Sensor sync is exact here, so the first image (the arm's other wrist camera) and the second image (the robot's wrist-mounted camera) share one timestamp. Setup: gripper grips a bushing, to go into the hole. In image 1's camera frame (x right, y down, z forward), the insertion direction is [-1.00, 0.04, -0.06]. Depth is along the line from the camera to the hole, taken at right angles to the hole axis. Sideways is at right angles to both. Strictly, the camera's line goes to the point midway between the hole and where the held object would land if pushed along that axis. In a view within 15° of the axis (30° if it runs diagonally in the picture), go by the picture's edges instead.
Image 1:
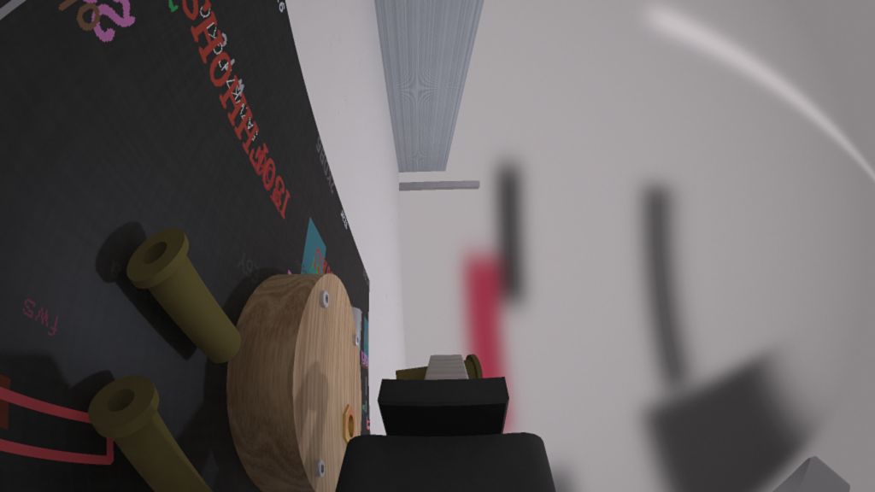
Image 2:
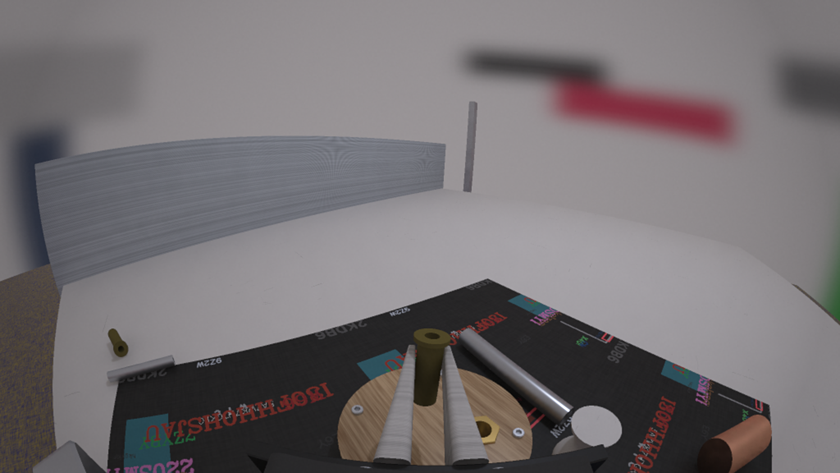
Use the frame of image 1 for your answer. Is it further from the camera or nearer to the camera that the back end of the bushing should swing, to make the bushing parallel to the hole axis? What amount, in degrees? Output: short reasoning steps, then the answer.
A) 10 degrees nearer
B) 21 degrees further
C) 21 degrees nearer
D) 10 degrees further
If it were straight, the bushing would be seen about 85° from end-on
It's seen about 95° from end-on
Its back end leans 95 - 85 = 10° further from the camera, so its leading end points nearer to the camera
Answer: A
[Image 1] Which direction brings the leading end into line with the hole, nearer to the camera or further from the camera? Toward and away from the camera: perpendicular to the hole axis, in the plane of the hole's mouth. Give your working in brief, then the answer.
Image 1: leading end at x=398, y=384, hole at x=351, y=426
Image 2: leading end at x=423, y=398, hole at x=480, y=429
Let g be the gap along the axis, d the offset away from image 1's camera, and s the offset downward in image 1
s ≈ -18.6 mm
In image 1 it looks 18.4 mm out along the axis: 0.97 g + 0.23 d + 0.01 s = 18.4
In image 2 it looks 6.4 mm out along the axis: 0.62 g + 0.68 d - 0.39 s = 6.4
Solving: g = 24.8 mm, d = -23.9 mm
Answer: further
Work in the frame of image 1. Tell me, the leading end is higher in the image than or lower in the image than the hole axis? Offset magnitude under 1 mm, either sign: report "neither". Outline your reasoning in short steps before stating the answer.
Leading end at x=398, y=384, hole at x=351, y=426
Gap along the axis ≈ 24.7 mm
Pushed straight in, it lands at x=336, y=383
Its miss has a component of 41.5 px toward the top of the picture
Scale that way ≈ 2.23 px/mm
Offset = 41.5 / 2.23 = 18.6 mm
Answer: higher
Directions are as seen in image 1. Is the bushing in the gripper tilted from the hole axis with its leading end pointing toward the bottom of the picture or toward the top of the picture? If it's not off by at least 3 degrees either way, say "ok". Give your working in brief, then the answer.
Leading end at x=398, y=384
30 mm back along its center line: x=470, y=372
If it were straight, that would be at x=474, y=379
The difference has a component of 8.3 px toward the top of the picture
At about 2.4 px/mm, that's 8.3 / 2.4 = 3.5 mm
Its back end leans asin(3.5 / 30) = 7° that way, so its leading end points toward the bottom of the picture
Answer: down
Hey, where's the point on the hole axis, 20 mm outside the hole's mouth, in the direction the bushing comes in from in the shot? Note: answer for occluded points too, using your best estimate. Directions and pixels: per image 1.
x=394, y=426
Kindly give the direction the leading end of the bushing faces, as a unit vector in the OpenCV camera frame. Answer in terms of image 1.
[-0.97, 0.06, -0.25]
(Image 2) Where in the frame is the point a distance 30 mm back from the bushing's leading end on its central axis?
x=431, y=341
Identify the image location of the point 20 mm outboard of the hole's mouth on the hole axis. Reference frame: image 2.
x=488, y=404
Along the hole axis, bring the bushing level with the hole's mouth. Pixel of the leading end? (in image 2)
x=420, y=430
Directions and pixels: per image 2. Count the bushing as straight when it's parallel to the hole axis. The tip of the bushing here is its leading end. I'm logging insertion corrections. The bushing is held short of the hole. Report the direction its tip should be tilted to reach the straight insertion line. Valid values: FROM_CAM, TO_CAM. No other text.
FROM_CAM
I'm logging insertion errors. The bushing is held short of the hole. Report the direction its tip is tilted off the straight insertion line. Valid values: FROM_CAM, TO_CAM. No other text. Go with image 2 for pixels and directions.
TO_CAM
